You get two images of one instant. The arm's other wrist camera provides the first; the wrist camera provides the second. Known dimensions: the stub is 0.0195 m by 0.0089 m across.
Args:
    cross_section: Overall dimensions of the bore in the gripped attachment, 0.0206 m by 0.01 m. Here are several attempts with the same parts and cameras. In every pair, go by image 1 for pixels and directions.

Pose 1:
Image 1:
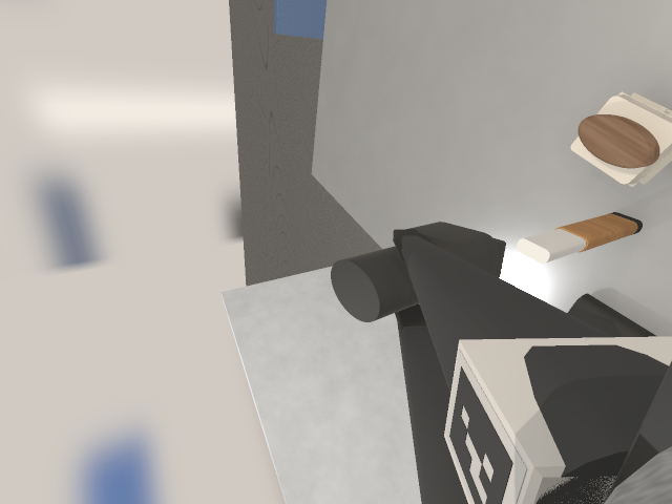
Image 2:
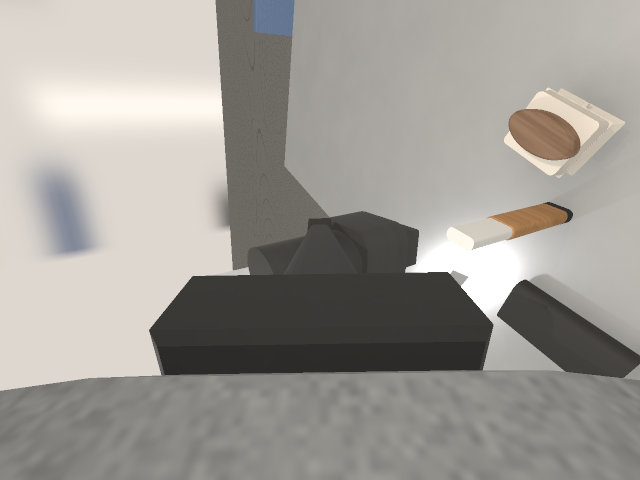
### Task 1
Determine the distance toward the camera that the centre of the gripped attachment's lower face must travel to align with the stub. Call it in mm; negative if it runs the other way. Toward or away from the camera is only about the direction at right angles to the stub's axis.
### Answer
-9

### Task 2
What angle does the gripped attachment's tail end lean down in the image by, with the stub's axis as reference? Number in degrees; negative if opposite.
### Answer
2

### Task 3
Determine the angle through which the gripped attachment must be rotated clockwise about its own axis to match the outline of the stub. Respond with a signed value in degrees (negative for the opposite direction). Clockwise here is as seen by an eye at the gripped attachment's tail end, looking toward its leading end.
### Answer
12

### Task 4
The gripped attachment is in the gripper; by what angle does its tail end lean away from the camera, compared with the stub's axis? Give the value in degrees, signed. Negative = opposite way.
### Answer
-4

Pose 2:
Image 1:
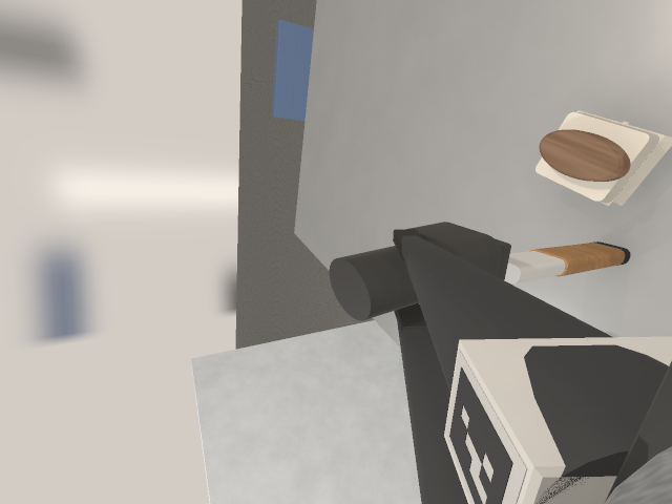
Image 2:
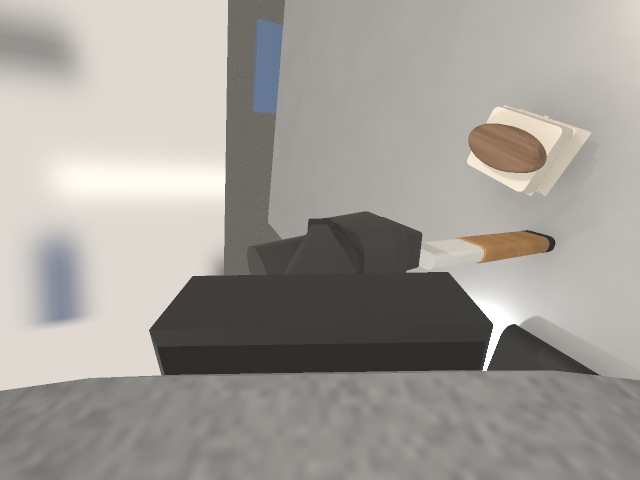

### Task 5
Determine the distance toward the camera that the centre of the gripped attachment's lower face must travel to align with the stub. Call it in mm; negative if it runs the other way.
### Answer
3

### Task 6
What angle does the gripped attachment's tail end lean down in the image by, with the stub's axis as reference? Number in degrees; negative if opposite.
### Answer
6

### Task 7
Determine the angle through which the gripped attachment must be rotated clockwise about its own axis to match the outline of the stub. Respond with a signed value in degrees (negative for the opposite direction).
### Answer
-1

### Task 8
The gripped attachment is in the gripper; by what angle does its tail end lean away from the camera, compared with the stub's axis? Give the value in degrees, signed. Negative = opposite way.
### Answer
3

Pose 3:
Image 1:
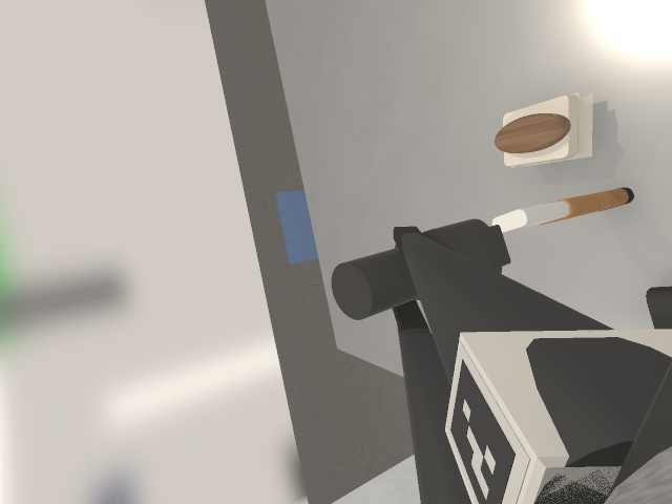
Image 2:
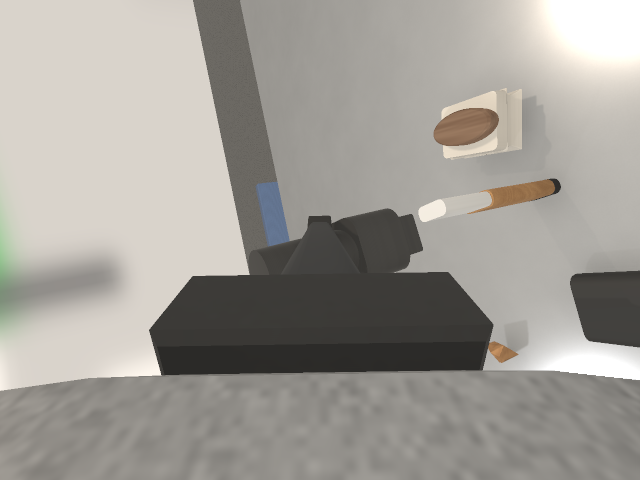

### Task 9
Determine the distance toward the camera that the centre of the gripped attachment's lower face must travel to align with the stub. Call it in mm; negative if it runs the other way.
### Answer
-1

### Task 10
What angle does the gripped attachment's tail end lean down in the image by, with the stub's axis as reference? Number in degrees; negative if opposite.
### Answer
2

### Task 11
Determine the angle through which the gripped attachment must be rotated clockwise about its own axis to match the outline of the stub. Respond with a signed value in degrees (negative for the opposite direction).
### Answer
-3

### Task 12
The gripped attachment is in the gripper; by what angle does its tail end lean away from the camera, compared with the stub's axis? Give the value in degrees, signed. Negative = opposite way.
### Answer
0

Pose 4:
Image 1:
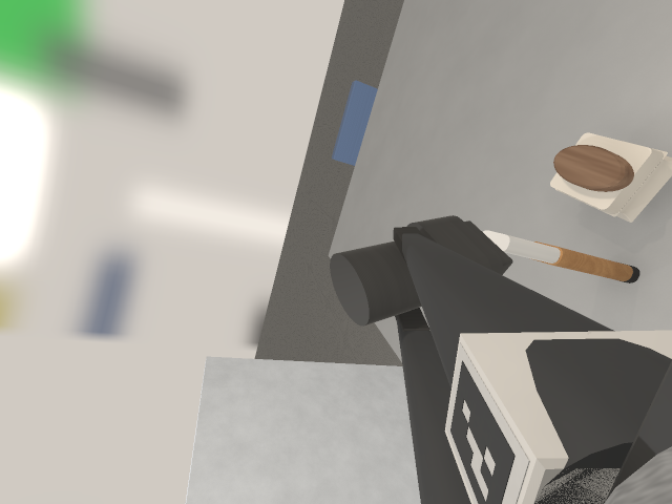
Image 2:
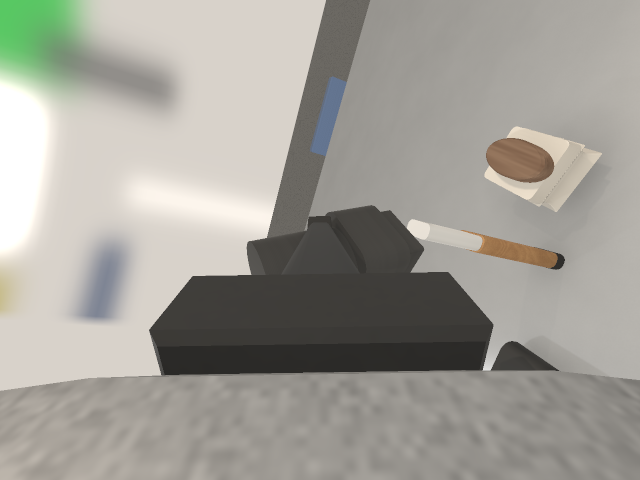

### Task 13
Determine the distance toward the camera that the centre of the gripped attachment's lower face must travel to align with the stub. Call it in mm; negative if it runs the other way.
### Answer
-12

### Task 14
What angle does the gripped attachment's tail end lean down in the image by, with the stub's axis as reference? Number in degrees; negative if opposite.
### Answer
19

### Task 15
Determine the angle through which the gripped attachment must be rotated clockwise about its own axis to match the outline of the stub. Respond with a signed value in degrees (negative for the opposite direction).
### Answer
-30

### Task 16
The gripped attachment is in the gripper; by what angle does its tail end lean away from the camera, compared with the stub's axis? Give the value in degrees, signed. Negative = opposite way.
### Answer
-9
